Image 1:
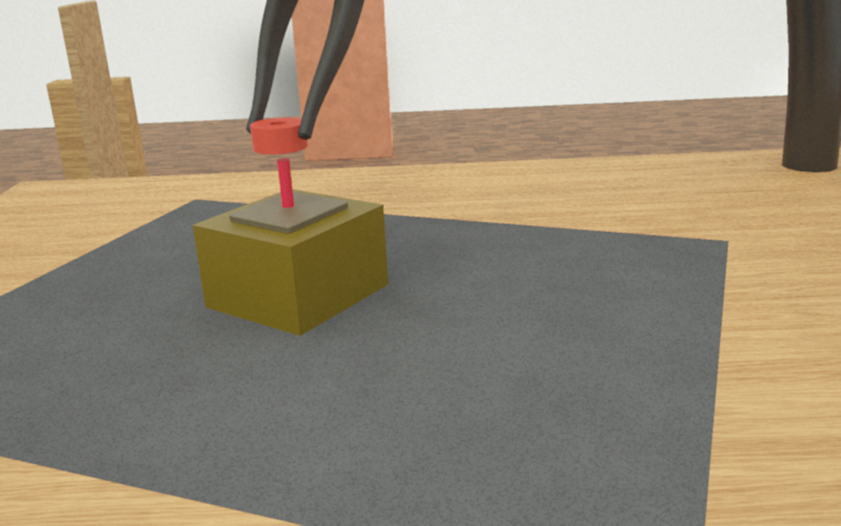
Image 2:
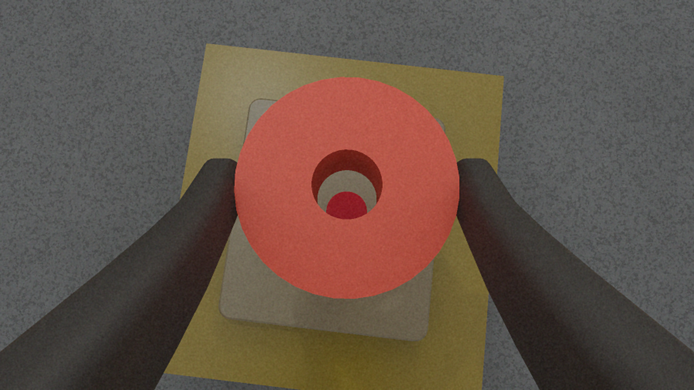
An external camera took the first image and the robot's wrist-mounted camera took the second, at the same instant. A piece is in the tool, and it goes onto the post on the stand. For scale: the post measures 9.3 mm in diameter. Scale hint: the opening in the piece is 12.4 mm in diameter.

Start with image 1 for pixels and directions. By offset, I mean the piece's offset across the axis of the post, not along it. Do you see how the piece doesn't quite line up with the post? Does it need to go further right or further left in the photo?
It needs to go further right.

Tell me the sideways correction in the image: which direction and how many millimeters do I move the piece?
Right, 1.0 mm

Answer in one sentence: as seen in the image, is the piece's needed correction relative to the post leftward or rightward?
Its needed correction is rightward.

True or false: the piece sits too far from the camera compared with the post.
False
